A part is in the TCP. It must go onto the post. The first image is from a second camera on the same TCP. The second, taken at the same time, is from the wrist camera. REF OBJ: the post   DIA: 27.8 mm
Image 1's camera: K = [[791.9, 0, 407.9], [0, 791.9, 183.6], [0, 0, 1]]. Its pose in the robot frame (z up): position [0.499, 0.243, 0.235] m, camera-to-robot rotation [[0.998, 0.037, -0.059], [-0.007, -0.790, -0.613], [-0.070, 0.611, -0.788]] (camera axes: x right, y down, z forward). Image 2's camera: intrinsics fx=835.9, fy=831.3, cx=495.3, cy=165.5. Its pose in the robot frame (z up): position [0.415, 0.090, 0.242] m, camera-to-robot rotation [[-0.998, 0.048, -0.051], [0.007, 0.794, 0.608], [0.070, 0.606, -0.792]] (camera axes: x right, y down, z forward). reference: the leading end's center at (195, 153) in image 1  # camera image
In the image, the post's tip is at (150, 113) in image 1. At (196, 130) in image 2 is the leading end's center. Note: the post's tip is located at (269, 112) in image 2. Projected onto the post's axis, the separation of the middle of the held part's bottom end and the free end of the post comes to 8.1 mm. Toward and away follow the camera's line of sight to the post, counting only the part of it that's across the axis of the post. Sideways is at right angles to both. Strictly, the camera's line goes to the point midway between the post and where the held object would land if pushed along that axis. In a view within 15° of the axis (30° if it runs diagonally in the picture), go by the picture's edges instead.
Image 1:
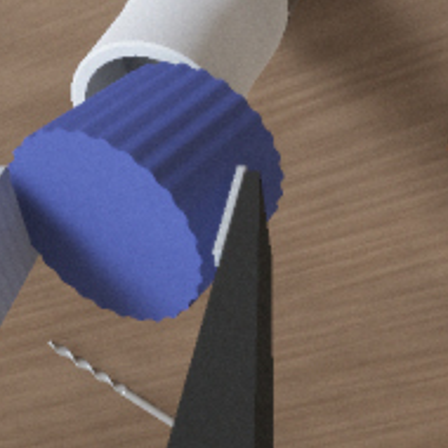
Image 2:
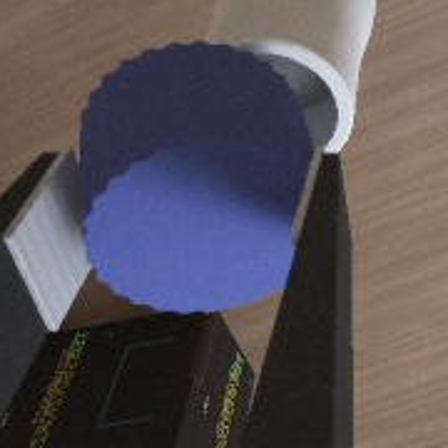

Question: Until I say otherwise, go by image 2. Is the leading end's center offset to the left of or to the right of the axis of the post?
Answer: left
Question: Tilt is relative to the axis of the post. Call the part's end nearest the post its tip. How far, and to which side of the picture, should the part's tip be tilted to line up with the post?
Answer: 17.5° to the right
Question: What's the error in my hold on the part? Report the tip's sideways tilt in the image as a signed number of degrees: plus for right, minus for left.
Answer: -17.5°
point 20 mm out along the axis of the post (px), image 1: (108, 183)
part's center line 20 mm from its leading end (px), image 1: (118, 217)
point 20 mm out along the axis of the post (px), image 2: (250, 185)
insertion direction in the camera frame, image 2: [-0.07, -0.61, 0.79]
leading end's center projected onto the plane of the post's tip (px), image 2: (206, 103)
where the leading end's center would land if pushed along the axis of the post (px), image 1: (208, 126)
